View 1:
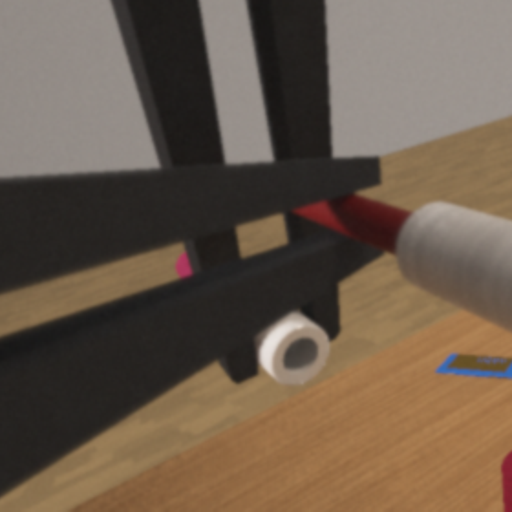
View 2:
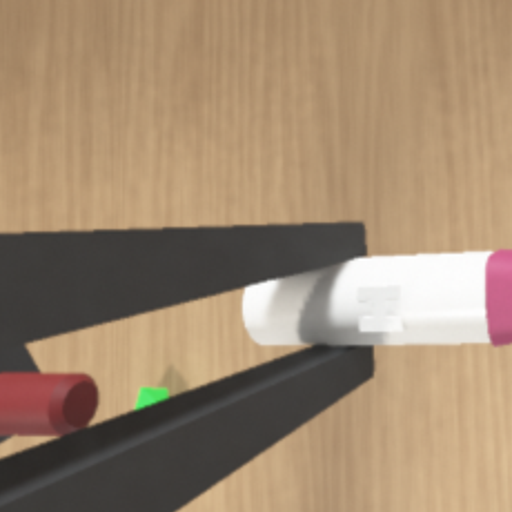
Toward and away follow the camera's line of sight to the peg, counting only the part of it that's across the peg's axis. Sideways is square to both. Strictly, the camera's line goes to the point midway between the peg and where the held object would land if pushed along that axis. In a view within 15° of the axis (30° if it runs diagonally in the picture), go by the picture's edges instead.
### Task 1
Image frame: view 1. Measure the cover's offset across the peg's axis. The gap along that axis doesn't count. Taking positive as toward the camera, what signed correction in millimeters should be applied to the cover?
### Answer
+21.7 mm

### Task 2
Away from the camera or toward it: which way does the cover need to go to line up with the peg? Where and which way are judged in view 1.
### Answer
toward

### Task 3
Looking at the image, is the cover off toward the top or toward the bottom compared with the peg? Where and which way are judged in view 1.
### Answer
It's off toward the bottom of the image.

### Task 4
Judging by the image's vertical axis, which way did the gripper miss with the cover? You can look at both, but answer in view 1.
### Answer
Down

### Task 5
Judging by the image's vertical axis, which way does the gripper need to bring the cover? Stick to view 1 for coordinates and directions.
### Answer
Up
